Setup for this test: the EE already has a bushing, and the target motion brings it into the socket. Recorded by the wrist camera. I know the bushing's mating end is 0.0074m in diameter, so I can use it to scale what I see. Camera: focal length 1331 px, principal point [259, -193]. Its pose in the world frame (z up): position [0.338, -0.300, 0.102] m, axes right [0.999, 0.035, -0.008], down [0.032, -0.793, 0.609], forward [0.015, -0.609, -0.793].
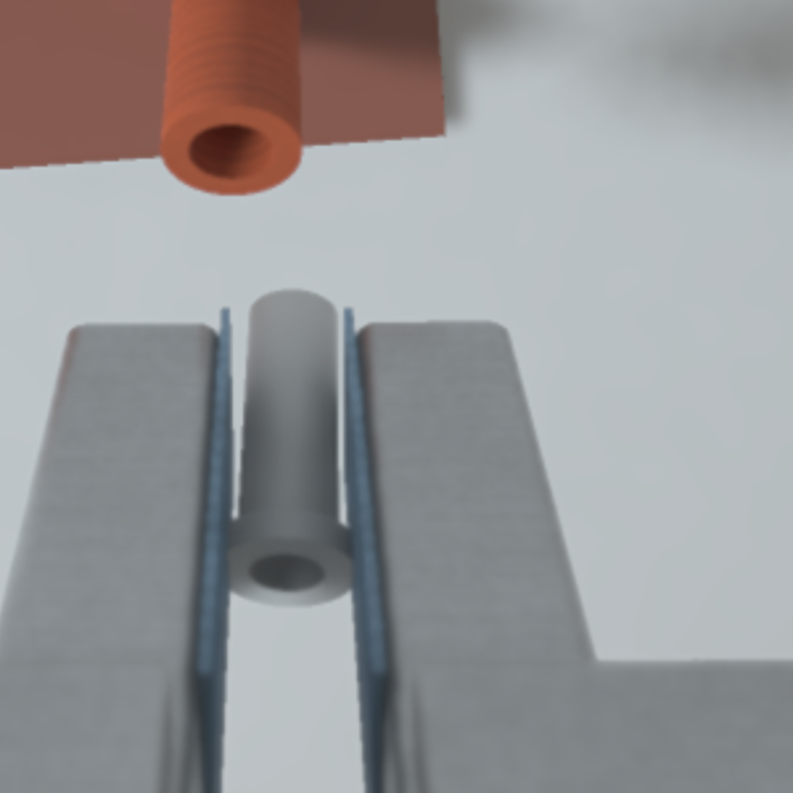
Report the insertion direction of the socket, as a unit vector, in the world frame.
[0.00, 0.00, -1.00]
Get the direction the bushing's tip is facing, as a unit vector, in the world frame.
[0.04, -0.04, -1.00]
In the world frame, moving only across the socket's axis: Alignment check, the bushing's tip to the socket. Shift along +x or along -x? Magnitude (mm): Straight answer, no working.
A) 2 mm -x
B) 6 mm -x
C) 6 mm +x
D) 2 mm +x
B
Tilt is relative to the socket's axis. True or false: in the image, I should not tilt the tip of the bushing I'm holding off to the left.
False
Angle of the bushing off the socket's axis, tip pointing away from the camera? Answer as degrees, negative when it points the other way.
2.6
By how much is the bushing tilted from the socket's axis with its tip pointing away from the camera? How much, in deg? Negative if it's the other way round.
2.6
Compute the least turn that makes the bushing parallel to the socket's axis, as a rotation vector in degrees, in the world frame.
[3, 2, 0]
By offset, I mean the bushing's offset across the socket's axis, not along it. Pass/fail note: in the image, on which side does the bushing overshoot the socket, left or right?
Right
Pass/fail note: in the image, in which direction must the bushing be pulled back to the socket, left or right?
Left
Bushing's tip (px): [293, 316]
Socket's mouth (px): [231, 152]
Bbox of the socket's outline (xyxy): [188, 124, 274, 179]
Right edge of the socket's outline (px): [274, 152]
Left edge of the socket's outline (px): [188, 151]
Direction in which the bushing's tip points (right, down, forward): [0.04, -0.57, 0.82]
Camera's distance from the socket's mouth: 12.7 cm
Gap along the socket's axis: 16 mm
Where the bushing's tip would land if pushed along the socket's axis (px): [291, 155]
